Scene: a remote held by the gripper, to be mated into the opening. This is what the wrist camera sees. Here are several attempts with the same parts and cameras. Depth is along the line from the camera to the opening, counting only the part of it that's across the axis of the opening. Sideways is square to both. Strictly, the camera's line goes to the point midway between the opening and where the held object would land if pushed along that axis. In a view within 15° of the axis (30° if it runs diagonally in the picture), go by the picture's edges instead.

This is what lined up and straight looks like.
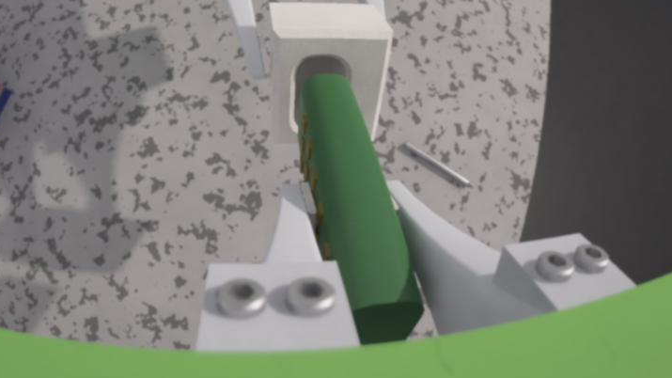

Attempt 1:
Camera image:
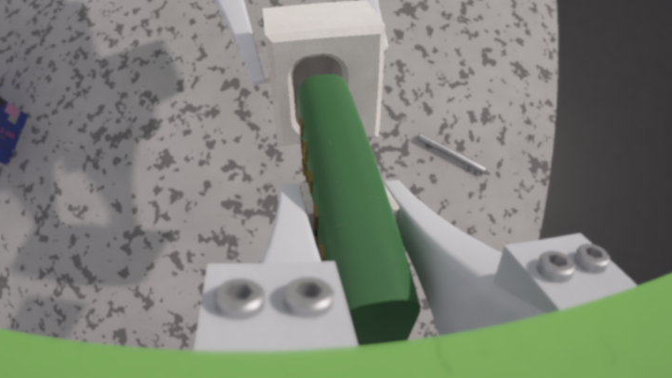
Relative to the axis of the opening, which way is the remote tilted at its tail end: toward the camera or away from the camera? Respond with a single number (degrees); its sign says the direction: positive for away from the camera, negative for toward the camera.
0
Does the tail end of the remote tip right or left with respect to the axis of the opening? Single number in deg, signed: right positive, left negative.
0
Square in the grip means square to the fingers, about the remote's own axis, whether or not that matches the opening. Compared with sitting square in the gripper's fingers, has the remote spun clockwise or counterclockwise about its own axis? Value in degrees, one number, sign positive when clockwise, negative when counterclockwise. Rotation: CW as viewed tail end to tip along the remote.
-6

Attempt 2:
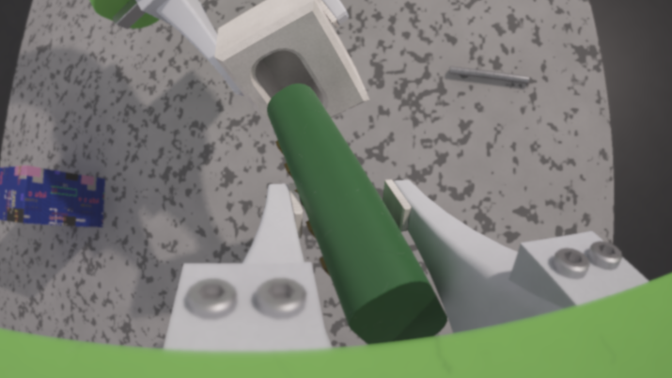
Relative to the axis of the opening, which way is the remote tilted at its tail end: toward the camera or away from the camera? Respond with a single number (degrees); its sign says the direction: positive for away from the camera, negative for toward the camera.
-4
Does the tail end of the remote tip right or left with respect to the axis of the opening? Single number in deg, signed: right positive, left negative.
10
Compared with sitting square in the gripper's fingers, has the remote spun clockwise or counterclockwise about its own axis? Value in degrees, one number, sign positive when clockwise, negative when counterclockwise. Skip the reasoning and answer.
-32

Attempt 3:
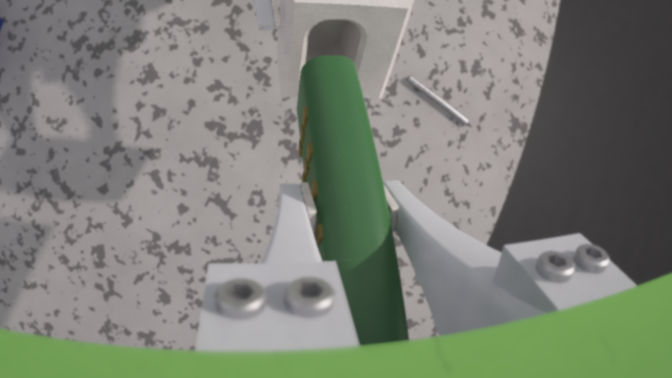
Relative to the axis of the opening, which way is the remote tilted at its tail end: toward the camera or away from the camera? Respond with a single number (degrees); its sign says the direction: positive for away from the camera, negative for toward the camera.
2
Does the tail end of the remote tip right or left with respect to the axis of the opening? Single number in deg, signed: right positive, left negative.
1
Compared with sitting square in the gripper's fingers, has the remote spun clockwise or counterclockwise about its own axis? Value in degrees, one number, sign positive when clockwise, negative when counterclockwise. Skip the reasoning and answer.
0

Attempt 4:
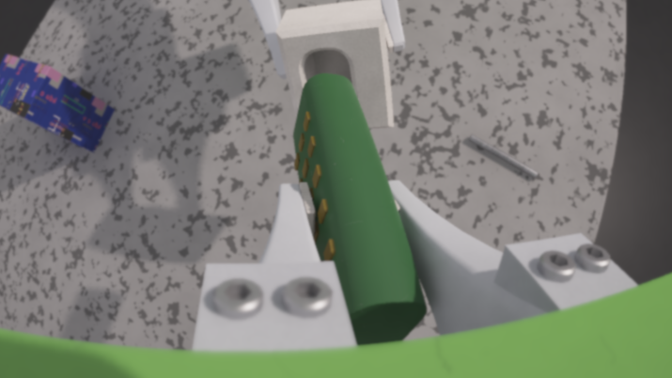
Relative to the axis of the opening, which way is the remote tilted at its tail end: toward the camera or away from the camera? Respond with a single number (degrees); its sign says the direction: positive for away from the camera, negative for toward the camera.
1
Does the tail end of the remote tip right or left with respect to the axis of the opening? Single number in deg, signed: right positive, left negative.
14
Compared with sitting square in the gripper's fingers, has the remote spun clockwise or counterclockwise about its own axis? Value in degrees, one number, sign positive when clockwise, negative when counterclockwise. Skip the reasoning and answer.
7

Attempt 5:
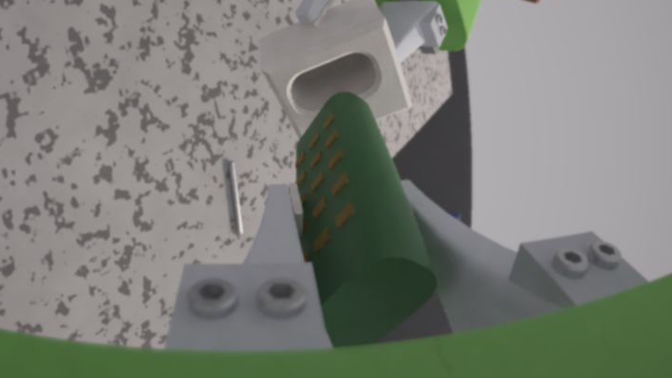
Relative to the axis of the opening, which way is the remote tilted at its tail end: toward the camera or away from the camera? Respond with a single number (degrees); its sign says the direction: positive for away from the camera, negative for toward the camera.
-13
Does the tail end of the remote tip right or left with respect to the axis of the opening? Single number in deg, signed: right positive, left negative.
-1
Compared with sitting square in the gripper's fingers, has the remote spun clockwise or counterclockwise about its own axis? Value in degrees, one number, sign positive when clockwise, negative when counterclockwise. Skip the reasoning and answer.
31

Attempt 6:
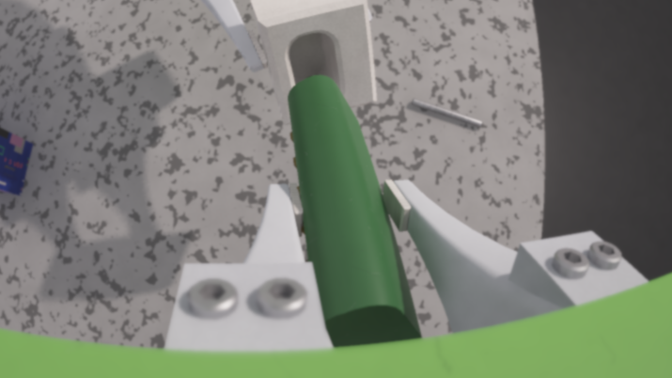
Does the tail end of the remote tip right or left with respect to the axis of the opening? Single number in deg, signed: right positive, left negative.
-6
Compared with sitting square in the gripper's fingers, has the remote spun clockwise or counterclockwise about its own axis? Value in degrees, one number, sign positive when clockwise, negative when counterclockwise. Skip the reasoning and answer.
-32

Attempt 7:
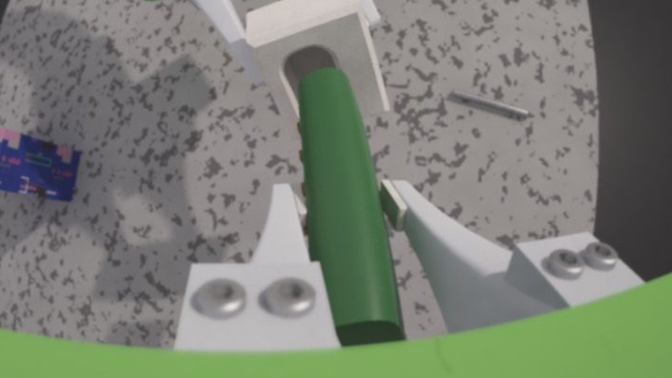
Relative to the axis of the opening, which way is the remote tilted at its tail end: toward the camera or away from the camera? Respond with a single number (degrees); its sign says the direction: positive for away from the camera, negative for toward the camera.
3
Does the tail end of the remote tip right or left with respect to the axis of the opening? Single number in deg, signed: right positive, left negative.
-3
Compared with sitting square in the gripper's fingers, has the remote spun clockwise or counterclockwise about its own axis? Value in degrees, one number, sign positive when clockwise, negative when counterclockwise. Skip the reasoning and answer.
-24
